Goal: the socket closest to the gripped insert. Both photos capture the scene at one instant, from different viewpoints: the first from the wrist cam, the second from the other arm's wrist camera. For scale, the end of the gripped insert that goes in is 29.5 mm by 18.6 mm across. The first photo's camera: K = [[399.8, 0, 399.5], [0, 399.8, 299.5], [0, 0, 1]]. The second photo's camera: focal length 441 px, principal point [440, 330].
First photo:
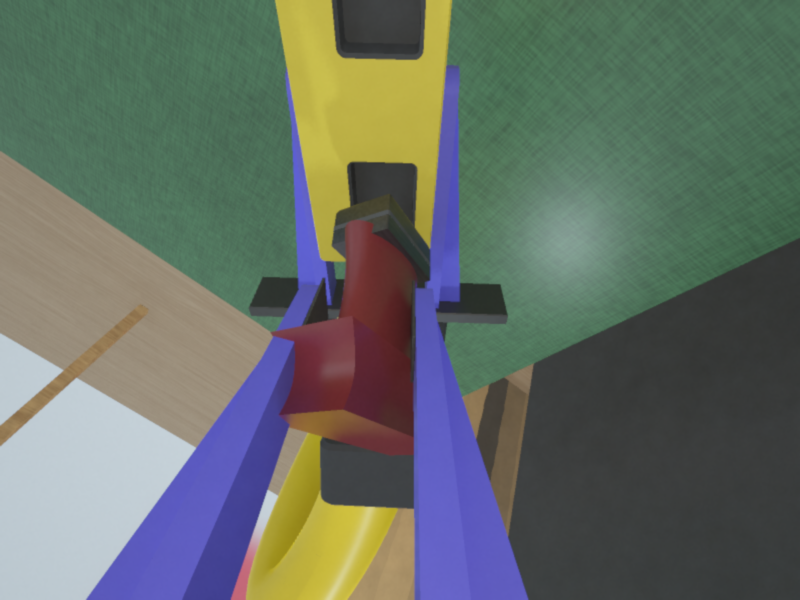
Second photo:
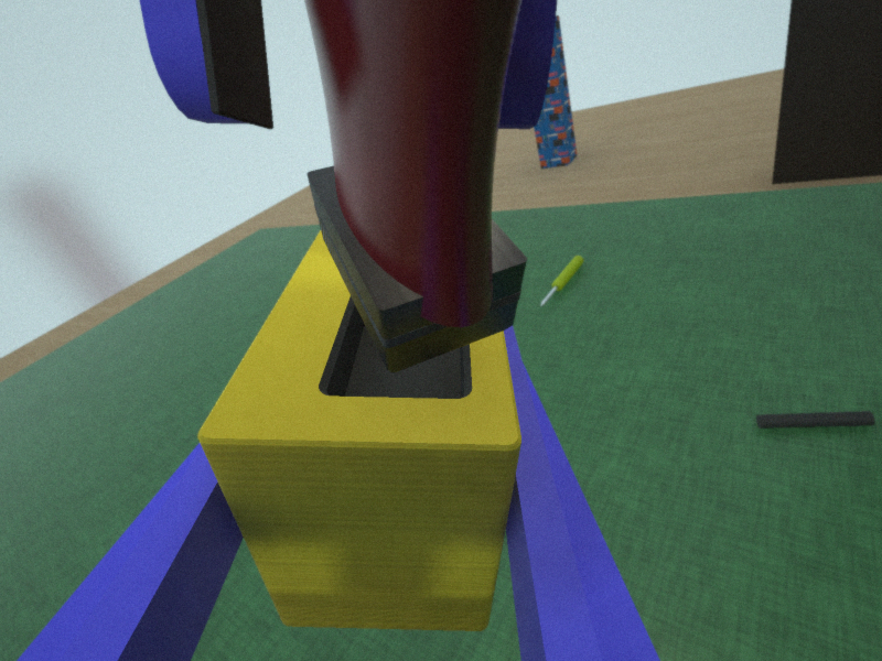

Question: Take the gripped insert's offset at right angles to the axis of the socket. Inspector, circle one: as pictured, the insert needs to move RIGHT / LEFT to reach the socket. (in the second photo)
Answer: Left
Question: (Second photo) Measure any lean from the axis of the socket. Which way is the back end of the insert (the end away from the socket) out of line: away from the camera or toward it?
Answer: Toward it
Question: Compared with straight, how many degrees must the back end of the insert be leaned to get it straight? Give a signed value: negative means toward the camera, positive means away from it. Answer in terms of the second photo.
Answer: +15°
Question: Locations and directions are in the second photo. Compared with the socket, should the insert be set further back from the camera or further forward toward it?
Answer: Further back
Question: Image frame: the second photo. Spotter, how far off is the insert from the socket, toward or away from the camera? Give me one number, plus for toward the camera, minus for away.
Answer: +1.8 mm
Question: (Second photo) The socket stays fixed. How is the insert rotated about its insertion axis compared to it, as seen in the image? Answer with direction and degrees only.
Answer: counterclockwise 27 degrees
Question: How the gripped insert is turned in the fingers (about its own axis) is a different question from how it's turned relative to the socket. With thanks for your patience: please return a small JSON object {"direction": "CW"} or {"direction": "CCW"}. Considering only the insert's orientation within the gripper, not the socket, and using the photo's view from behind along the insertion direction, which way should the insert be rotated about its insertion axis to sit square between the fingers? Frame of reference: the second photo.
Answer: {"direction": "CW"}
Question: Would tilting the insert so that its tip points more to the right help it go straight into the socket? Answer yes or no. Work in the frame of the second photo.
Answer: no
